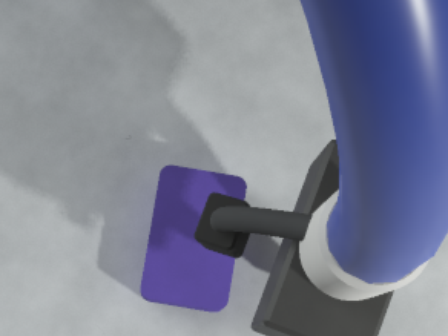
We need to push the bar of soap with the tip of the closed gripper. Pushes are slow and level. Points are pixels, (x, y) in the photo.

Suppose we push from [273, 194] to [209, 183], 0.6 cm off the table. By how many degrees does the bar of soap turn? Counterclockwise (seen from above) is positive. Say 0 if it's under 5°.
29
